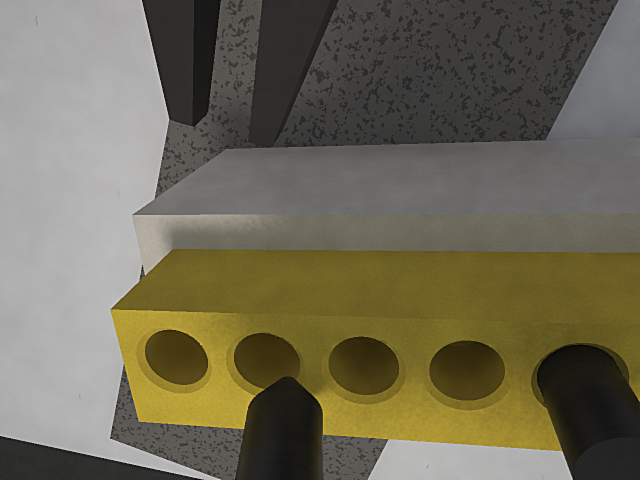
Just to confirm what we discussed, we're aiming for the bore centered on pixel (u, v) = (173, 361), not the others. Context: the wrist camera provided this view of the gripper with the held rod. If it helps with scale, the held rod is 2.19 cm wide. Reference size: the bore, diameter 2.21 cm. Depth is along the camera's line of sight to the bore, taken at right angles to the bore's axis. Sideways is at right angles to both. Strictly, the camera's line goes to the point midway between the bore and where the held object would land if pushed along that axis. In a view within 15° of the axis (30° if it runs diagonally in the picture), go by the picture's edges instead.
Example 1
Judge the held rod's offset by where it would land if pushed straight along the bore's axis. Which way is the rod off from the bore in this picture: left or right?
right
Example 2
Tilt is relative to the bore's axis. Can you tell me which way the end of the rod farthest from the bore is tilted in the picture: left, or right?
Right
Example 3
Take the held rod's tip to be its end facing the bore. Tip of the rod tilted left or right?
Left
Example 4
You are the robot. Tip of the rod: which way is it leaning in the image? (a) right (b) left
b
